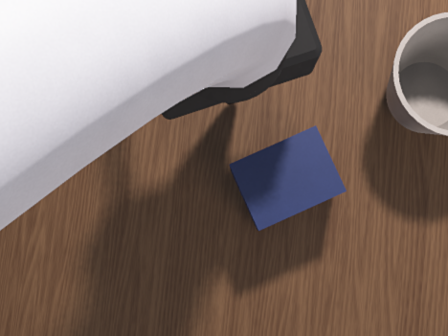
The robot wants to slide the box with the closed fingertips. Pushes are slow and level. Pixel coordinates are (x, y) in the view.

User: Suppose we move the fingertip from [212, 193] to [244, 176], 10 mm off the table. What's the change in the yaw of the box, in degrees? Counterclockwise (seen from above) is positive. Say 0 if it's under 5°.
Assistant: -10
